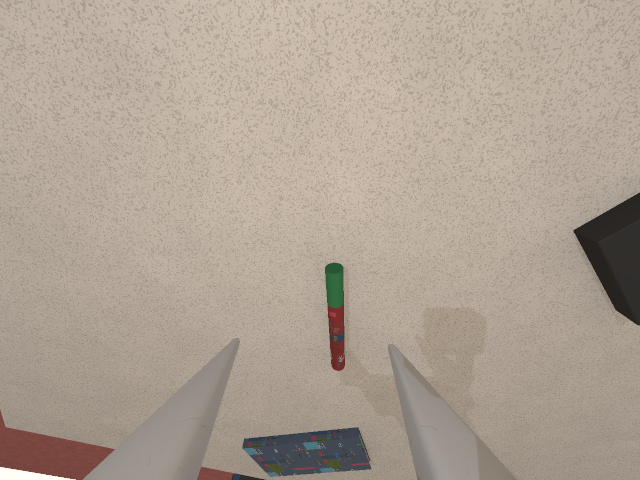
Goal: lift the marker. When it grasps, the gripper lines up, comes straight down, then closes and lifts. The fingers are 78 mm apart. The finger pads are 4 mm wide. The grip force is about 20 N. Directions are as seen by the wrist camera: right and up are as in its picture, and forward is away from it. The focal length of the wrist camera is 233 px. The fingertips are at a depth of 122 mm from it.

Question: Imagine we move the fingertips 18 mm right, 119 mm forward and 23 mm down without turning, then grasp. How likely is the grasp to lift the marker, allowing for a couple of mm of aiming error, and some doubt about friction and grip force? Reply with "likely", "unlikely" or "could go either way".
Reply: likely

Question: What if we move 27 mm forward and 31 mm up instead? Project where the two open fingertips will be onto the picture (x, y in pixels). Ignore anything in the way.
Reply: (254, 273) and (375, 278)

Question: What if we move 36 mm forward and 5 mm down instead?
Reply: (257, 325) and (372, 329)

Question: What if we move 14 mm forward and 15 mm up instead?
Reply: (247, 303) and (381, 308)

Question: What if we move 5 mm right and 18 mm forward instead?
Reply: (258, 327) and (388, 332)
